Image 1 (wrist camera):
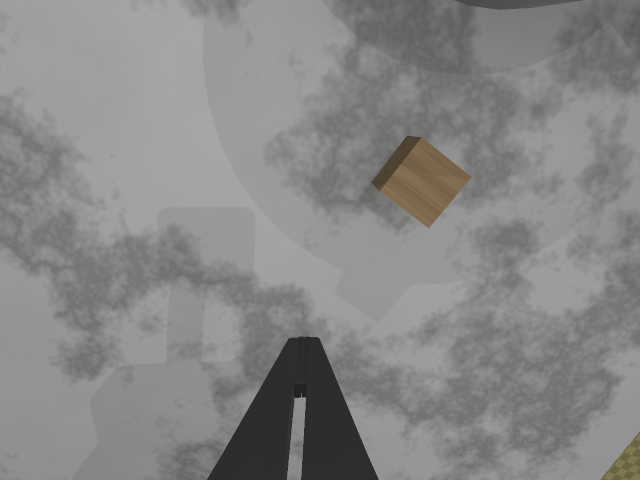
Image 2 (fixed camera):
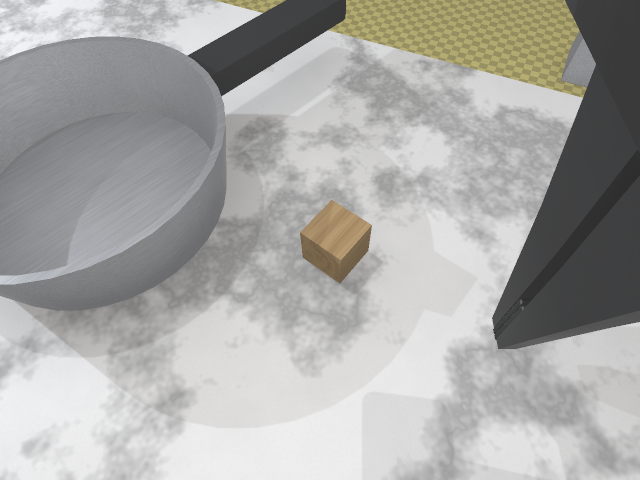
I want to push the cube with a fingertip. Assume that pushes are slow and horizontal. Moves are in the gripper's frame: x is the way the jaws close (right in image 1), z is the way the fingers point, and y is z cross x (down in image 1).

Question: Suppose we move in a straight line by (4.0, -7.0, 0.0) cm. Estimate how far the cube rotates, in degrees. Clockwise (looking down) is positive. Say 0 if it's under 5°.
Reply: 29

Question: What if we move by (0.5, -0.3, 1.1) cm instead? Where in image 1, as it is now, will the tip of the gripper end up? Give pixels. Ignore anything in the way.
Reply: (317, 323)
